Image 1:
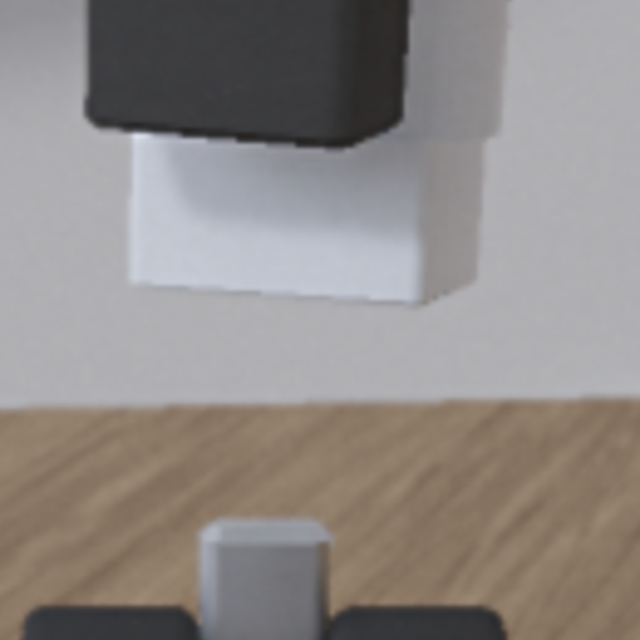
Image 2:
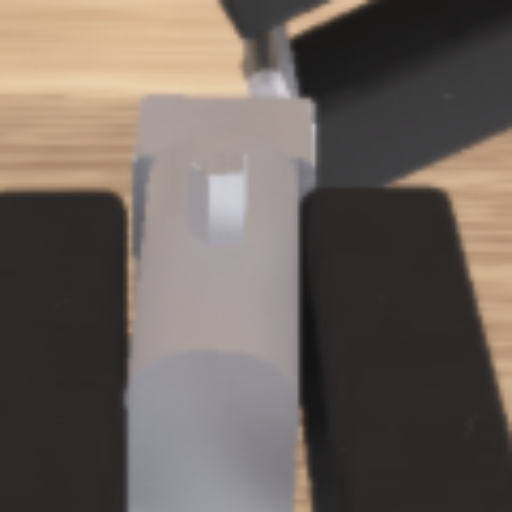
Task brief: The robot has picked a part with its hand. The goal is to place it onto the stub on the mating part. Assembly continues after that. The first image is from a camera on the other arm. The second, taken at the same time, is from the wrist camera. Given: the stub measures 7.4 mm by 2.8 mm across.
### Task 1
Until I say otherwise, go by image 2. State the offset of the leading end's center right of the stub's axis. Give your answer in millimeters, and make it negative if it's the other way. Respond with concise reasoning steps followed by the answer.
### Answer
Leading end at (225, 196), stub at (276, 115)
Gap along the axis ≈ 12.4 mm
Pushed straight on, it lands at (217, 109)
Its miss has a component of 58.3 px left
Scale that way ≈ 13.11 px/mm
Offset = 58.3 / 13.11 = 4.4 mm
So: -4.4
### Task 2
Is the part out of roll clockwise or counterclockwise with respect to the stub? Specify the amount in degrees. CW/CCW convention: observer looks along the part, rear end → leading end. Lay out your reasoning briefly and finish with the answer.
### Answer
Across its leading end, its midline runs from (140, 194) to (309, 198)
Matched to the stub, that would run from (146, 219) to (305, 172)
So it's rolled about 21° clockwise
So: 21° clockwise
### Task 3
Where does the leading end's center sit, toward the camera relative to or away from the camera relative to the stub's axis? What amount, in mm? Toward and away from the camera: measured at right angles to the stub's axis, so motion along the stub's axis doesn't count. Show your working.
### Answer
Image 2: leading end at (225, 196), stub at (276, 115)
Image 1: leading end at (306, 285), stub at (265, 523)
Let g be the gap along the axis, d the offset away from image 2's camera, and s the offset to the right in image 2
s ≈ -4.5 mm
In image 2 it looks 5.1 mm out along the axis: 0.5 g + 0.87 d + 0.03 s = 5.1
In image 1 it looks 13.1 mm out along the axis: 0.96 g + 0.06 d - 0.29 s = 13.1
Solving: g = 12.4 mm, d = -1.1 mm
So: 1.1 mm toward
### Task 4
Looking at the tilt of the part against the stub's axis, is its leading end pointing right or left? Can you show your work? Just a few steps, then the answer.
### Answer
Leading end at (225, 196)
30 mm back along its center line: (211, 468)
If it were straight, that would be at (249, 464)
The difference has a component of 38.1 px left
At about 16.82 px/mm, that's 38.1 / 16.82 = 2.3 mm
Its rear end leans asin(2.3 / 30) = 4° that way, so its leading end points right
So: Right
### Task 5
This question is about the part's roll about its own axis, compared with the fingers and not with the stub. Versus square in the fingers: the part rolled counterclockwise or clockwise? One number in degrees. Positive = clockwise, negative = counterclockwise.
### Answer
0
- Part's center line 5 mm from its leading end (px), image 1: (310, 192)
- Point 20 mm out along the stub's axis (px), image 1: (272, 155)
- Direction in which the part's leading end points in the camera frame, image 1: [-0.02, 0.94, 0.33]
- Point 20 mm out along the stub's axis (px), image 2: (296, 261)
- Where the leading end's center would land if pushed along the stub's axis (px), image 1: (301, 502)
